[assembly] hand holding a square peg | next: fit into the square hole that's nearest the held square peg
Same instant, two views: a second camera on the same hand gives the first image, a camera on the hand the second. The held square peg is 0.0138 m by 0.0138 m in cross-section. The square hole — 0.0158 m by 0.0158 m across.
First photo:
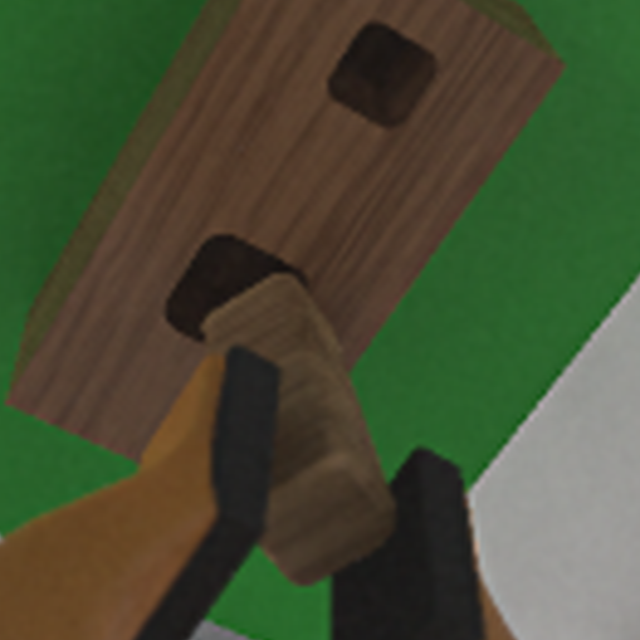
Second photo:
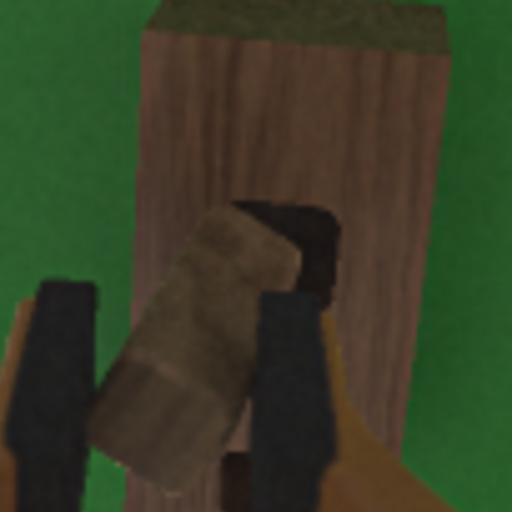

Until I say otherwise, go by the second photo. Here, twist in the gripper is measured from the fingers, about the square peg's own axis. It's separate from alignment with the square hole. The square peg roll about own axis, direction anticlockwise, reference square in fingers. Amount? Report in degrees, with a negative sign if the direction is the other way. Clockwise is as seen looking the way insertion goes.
-27
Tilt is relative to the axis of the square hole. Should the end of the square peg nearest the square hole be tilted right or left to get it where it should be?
left
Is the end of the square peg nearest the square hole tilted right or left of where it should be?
right
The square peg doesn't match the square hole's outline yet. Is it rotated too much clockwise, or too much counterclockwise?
It's rotated too much clockwise.
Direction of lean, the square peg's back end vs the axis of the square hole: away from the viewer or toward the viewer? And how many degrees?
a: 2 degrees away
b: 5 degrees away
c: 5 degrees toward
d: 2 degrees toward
a
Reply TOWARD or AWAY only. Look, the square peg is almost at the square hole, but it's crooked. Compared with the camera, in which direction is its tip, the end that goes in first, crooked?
TOWARD
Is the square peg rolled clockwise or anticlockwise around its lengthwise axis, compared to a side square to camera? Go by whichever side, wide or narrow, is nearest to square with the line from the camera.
Clockwise
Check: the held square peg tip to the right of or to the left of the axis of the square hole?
Left
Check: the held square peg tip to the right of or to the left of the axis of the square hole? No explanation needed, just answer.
Left
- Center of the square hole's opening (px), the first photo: (236, 300)
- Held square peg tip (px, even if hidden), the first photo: (268, 328)
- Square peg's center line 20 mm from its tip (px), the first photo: (292, 415)
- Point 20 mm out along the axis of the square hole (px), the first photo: (239, 379)
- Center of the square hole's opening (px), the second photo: (276, 259)
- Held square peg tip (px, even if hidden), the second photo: (237, 262)
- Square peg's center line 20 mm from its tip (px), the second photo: (201, 334)
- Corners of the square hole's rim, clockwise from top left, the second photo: (219, 197), (342, 209), (331, 319), (212, 307)
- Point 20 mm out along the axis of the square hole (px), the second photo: (263, 328)
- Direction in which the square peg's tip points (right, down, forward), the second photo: [0.22, -0.39, 0.89]
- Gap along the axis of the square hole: 2.8 mm
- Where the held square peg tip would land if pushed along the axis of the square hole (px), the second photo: (239, 253)
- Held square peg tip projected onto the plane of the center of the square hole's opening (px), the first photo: (268, 318)
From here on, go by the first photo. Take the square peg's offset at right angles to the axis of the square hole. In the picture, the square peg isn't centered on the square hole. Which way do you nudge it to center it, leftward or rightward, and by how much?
Leftward, 3.9 mm
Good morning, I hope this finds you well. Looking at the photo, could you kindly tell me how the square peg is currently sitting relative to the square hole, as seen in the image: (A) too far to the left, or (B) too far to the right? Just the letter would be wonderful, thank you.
B
